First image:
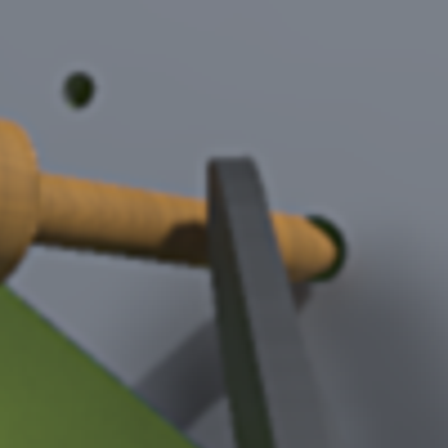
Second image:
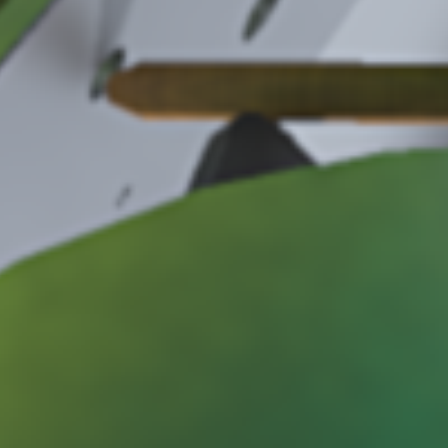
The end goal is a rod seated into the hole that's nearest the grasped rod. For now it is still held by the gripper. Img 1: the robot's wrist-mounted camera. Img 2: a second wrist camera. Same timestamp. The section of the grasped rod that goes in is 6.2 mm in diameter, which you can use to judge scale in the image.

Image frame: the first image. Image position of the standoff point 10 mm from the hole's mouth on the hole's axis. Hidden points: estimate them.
(284, 230)
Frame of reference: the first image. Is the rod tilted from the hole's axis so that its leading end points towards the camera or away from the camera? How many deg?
towards, 24°
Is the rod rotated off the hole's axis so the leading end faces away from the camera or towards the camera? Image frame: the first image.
towards
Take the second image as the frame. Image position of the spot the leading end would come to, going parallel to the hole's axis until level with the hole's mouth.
(100, 83)
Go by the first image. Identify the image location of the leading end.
(322, 252)
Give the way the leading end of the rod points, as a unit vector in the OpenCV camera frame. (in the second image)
[-0.97, 0.01, 0.23]
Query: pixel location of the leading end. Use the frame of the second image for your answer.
(110, 89)
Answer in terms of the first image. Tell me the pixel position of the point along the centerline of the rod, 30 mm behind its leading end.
(83, 215)
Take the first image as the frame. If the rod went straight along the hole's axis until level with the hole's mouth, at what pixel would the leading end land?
(326, 255)
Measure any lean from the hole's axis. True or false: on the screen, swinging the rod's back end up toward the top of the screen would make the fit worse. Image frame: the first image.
False
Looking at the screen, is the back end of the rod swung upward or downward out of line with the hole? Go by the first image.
downward
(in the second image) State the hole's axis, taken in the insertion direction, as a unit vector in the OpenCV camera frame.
[-0.86, -0.47, 0.20]
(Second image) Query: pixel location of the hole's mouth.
(107, 74)
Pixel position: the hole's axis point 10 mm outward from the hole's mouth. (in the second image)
(187, 121)
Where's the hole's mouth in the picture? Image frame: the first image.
(315, 248)
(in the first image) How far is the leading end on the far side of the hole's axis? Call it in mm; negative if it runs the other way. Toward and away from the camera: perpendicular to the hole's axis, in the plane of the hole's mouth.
-1.2
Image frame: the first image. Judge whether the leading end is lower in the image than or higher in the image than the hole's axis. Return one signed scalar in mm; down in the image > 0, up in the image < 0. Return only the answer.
0.0
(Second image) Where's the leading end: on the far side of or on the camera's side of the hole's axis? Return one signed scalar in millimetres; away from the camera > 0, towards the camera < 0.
-0.4
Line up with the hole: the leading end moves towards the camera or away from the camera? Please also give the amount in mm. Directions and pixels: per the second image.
away, 0.4 mm
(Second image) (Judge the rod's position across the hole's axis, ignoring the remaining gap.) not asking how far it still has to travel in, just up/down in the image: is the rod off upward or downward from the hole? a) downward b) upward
a
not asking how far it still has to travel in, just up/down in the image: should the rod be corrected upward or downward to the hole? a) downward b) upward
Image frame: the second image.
b
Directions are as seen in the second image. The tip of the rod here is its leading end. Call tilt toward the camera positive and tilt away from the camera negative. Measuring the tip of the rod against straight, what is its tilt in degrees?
-8°
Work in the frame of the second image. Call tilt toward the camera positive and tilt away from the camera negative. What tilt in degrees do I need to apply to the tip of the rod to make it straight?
+8°
